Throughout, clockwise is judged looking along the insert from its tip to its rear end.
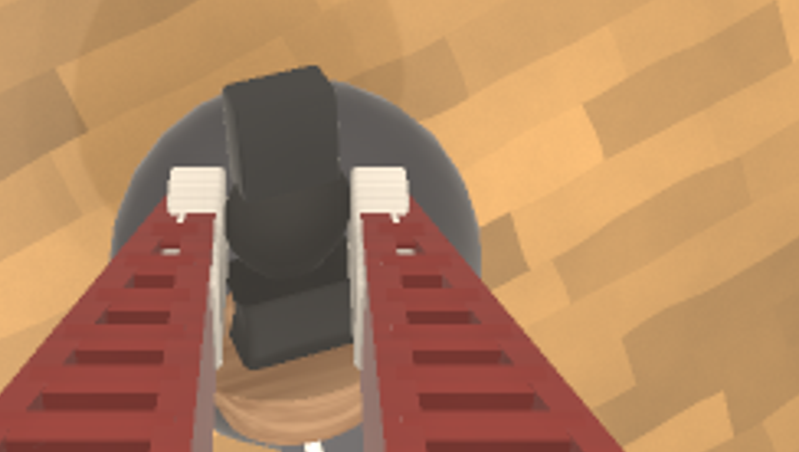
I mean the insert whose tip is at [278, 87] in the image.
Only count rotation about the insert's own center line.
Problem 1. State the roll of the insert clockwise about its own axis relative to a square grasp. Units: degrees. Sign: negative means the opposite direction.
-18.7
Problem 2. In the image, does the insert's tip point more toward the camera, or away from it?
toward
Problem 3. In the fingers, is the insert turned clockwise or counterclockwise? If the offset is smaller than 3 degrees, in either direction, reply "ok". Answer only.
counterclockwise
